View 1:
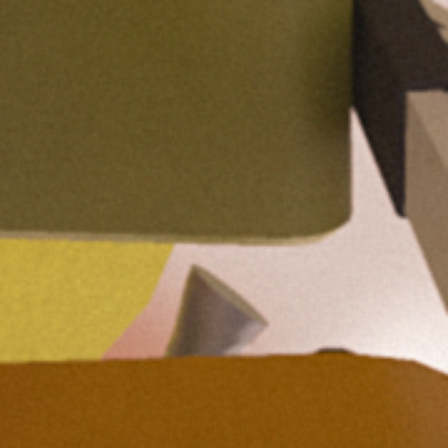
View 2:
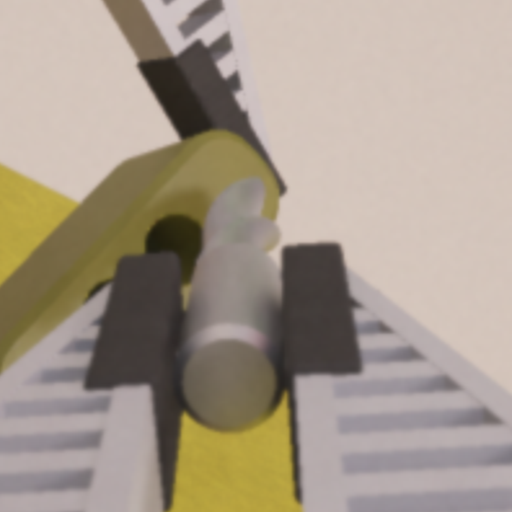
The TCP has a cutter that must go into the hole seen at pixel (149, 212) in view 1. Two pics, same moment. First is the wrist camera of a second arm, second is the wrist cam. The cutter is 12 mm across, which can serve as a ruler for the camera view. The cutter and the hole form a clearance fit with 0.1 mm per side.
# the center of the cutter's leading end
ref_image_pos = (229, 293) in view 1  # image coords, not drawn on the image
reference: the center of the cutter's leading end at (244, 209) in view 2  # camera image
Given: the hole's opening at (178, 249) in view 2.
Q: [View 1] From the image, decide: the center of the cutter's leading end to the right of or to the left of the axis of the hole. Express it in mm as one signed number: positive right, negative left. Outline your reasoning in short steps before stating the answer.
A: Leading end at (229, 293), hole at (149, 212)
Gap along the axis ≈ 10.5 mm
Pushed straight in, it lands at (227, 211)
Its miss has a component of 78.7 px right
Scale that way ≈ 8.33 px/mm
Offset = 78.7 / 8.33 = 9.4 mm
Answer: 9.4

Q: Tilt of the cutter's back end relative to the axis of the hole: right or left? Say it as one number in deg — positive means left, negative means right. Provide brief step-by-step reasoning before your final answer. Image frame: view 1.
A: Leading end at (229, 293)
10 mm back along its center line: (186, 360)
If it were straight, that would be at (231, 371)
The difference has a component of 44.9 px left
At about 8.22 px/mm, that's 44.9 / 8.22 = 5.5 mm
Its back end leans asin(5.5 / 10) = 33° that way, so its leading end points right
Answer: 33

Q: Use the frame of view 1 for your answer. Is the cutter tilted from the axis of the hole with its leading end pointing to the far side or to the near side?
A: Far side

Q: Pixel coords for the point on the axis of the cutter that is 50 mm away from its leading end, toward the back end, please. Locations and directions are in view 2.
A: (237, 290)

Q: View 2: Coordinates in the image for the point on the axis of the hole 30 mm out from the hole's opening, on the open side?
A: (261, 235)

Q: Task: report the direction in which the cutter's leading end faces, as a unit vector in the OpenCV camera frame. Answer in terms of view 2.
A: [0.03, -0.21, 0.98]

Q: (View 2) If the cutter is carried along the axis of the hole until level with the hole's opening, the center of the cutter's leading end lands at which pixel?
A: (216, 215)
